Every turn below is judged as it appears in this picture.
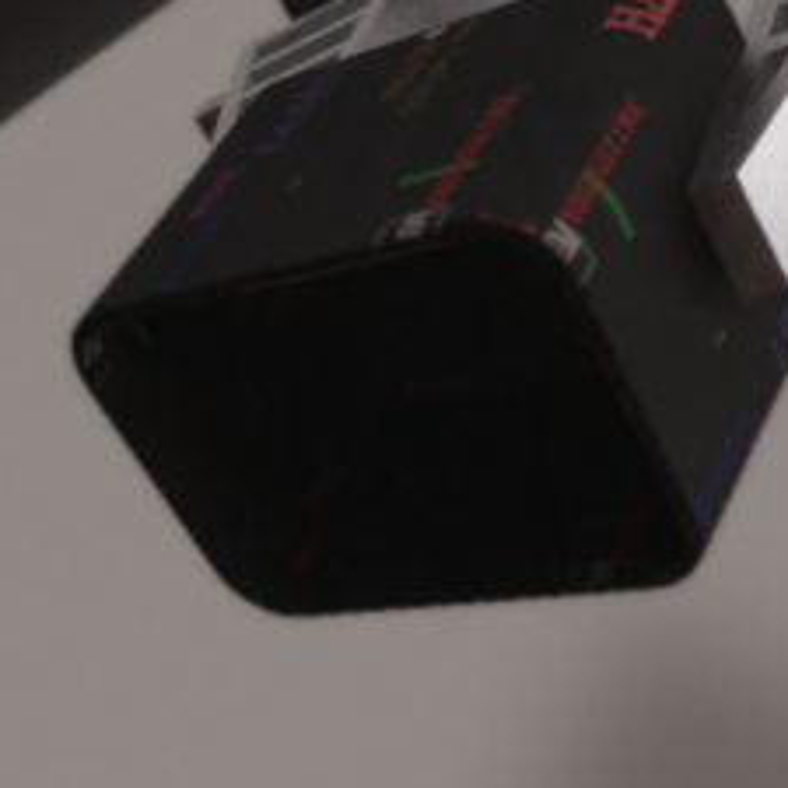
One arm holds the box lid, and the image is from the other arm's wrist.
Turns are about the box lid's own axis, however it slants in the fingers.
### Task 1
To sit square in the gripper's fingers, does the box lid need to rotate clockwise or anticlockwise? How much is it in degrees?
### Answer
4° anticlockwise
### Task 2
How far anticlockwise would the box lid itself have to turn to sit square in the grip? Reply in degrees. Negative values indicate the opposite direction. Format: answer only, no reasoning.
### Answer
4
